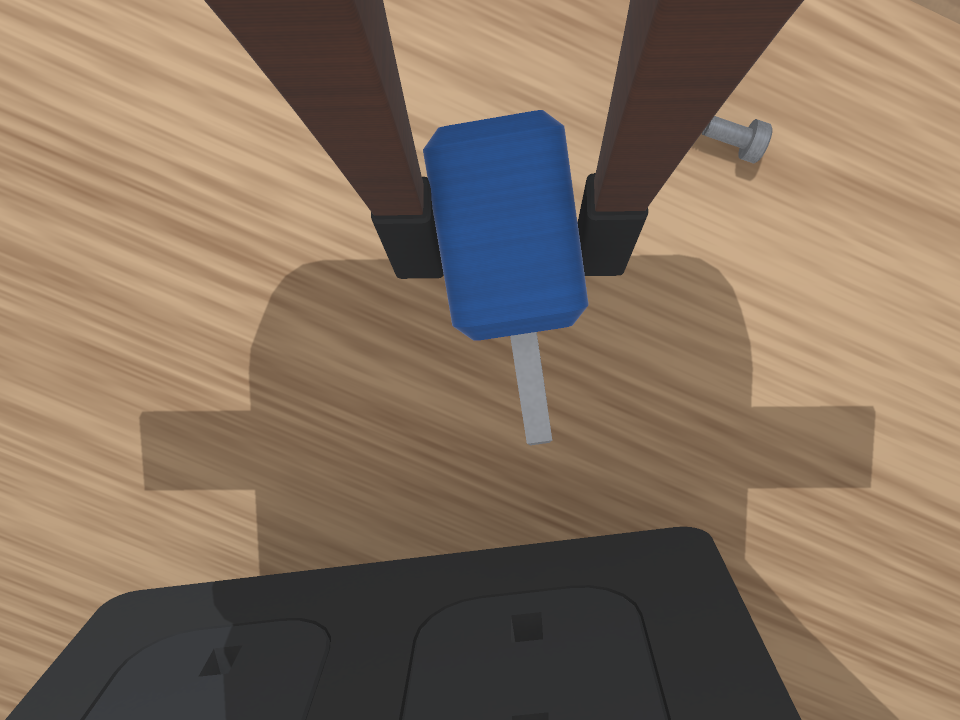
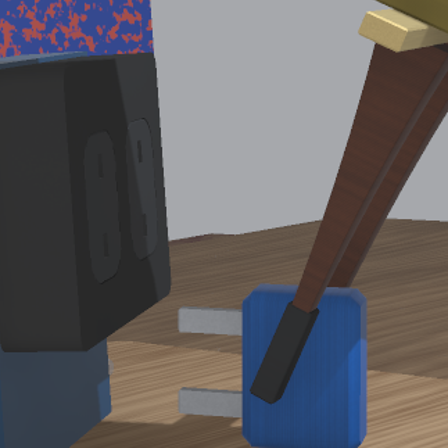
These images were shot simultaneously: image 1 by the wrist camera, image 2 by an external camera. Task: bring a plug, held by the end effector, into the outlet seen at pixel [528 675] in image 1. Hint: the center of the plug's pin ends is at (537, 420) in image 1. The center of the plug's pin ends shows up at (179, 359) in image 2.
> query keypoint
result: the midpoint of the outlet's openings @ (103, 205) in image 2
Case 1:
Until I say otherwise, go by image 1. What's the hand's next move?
Tilt the plug's back end 4.2 degrees closer to the camera, pivoting on its tip. Move the plug 7 mm left and 41 mm closer to the camera. Then guide it straight in.
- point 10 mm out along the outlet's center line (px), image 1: (518, 608)
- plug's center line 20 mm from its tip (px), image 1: (520, 306)
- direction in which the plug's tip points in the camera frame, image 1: [0.16, 0.97, 0.19]
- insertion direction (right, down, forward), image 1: [0.15, 0.95, 0.27]
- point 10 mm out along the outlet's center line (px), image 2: (138, 204)
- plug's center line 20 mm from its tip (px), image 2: (252, 364)
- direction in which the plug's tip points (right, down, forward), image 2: [-0.95, 0.00, 0.30]
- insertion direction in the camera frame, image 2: [-0.95, 0.07, 0.31]
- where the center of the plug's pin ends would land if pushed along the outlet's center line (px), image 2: (108, 360)
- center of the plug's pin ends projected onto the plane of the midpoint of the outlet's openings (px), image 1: (552, 524)
